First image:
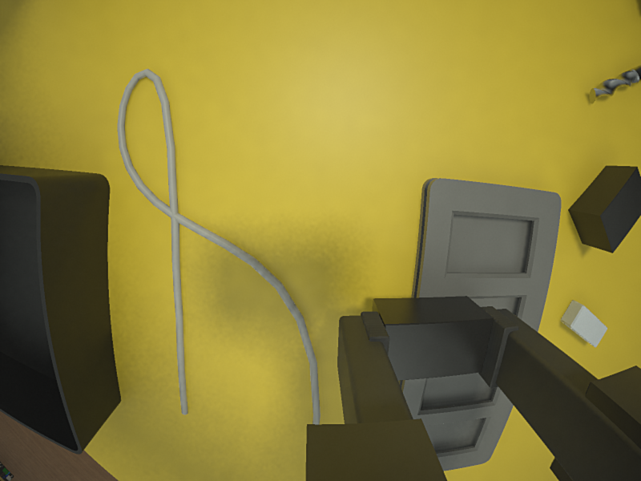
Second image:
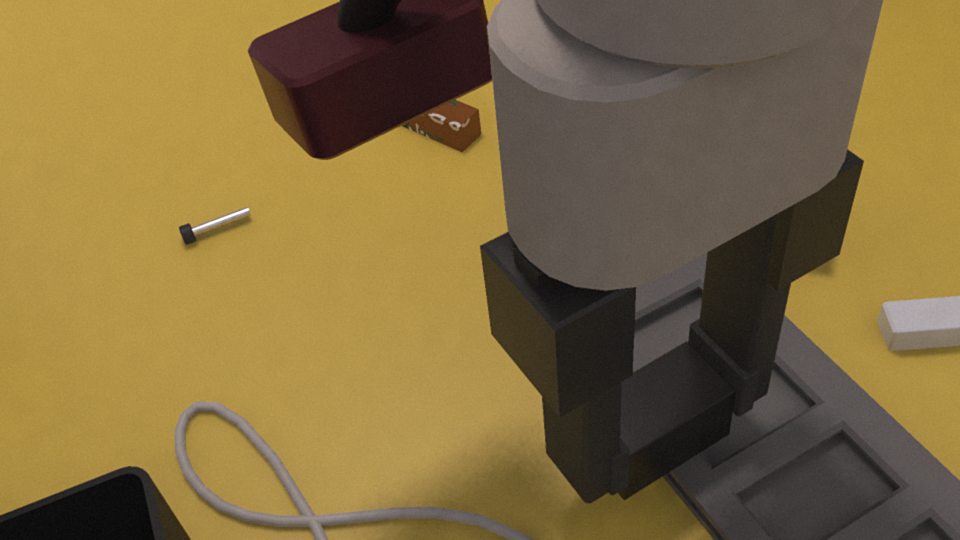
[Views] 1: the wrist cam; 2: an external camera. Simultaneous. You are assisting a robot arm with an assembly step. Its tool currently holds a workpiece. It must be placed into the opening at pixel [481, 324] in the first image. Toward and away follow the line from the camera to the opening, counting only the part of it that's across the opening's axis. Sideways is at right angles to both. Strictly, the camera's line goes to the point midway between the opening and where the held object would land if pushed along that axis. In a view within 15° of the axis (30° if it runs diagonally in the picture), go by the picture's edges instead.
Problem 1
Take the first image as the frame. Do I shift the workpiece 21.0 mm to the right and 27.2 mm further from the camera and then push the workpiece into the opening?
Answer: Yes. It's already straight, so go ahead.
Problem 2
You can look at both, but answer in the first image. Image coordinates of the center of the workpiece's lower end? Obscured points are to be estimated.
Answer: [418, 322]
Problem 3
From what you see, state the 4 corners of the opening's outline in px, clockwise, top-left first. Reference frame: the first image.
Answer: [444, 300], [523, 298], [512, 345], [435, 351]
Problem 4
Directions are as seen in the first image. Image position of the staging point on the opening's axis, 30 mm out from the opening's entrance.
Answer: [513, 354]
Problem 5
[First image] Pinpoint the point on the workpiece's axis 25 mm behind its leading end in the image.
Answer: [437, 350]
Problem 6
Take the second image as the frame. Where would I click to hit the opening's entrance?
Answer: [740, 404]
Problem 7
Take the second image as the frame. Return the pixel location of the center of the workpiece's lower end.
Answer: [654, 441]
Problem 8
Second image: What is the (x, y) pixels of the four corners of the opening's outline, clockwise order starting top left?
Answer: [664, 407], [766, 350], [817, 400], [712, 463]
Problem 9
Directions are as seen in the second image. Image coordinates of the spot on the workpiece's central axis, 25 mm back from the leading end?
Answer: [656, 399]
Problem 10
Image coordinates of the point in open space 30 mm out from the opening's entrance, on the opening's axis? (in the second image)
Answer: [750, 351]
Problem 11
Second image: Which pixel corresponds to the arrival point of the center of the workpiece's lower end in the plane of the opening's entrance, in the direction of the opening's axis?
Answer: [654, 444]
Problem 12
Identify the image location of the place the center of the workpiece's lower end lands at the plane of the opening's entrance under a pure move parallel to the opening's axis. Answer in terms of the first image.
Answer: [417, 321]
